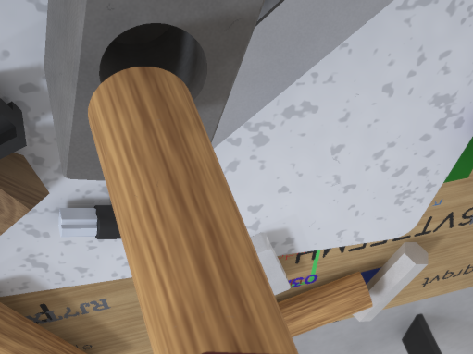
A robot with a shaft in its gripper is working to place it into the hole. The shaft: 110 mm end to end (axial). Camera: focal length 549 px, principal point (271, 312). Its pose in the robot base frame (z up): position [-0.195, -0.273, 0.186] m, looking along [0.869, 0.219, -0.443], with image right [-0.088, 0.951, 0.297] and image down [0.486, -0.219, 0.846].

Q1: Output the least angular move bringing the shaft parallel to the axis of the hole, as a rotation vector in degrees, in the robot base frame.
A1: [2, 1, 0]

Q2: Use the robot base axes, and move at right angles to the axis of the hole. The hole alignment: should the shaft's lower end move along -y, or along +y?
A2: +y

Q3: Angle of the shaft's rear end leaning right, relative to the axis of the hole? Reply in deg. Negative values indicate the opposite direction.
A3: 2.4

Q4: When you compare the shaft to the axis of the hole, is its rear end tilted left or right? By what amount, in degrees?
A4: 2.4° right

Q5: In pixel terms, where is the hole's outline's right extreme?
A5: (206, 61)

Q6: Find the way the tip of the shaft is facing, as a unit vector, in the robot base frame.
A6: [0.01, -0.04, -1.00]

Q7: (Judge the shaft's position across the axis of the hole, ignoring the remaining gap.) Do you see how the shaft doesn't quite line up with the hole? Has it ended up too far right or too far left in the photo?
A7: It's ended up too far left.

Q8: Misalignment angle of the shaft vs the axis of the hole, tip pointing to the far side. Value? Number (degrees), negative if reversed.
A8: 0.5

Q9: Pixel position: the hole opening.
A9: (154, 74)

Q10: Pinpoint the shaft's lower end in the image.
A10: (142, 113)

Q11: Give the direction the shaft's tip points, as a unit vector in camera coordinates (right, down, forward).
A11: [-0.34, -0.83, 0.45]

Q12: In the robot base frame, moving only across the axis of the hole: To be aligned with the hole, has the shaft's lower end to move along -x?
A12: yes

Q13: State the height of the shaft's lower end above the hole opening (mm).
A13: 12.4
